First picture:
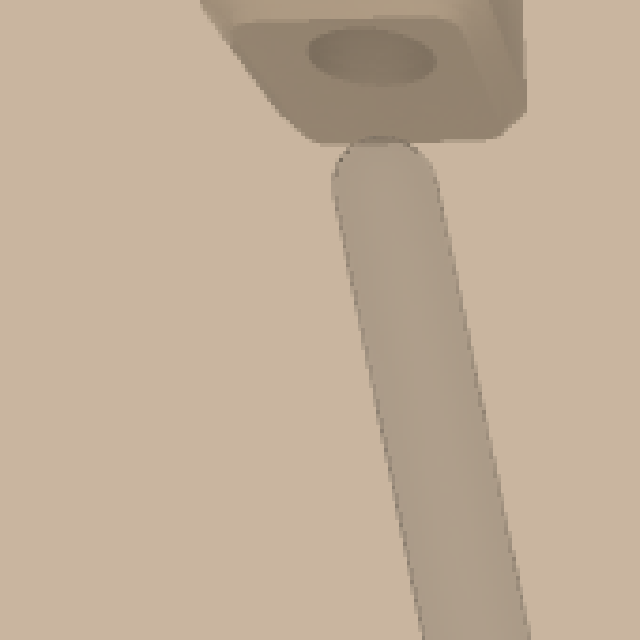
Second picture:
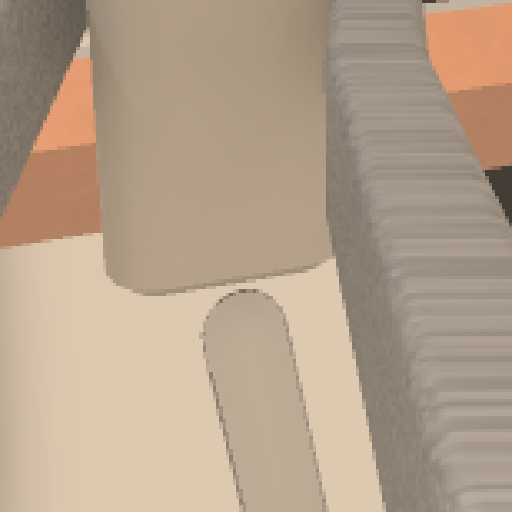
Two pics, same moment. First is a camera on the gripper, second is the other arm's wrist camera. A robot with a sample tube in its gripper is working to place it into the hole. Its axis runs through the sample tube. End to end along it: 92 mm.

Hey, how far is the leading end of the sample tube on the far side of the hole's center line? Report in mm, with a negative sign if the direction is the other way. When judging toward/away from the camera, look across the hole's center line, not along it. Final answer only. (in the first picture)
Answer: 0.0
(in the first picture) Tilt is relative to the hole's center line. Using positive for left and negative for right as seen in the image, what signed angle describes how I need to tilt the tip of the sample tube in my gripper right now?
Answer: -8°
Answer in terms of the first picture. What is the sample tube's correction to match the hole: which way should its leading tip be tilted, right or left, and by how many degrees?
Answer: Right, 8 degrees
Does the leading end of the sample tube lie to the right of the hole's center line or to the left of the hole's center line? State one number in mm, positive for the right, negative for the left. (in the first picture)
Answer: 0.0
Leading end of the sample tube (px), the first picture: [376, 141]
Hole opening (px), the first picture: [372, 58]
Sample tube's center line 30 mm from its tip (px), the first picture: [449, 504]
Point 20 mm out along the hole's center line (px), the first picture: [382, 302]
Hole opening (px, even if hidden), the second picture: [234, 239]
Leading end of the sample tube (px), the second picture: [237, 300]
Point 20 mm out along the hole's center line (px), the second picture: [241, 414]
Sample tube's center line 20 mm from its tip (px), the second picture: [274, 463]
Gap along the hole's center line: 6.9 mm
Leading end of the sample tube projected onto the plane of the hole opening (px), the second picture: [235, 238]
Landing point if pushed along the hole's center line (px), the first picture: [372, 58]
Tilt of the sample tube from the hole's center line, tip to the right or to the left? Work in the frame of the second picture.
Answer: Left
